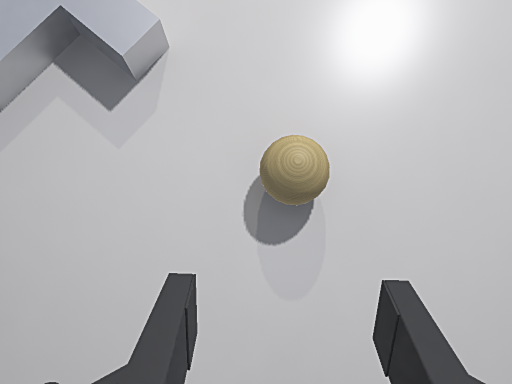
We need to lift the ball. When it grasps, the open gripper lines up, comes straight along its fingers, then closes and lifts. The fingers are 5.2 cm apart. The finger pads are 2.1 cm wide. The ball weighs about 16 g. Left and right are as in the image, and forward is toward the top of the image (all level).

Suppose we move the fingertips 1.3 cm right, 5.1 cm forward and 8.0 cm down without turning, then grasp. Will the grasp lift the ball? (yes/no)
no

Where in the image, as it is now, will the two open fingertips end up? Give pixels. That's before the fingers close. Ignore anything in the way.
(245, 190) and (351, 194)

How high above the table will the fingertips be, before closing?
3.0 cm

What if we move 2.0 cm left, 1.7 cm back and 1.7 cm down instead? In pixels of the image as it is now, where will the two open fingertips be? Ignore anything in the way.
(139, 355) and (303, 360)

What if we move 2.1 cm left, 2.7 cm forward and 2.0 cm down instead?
(144, 220) and (294, 225)
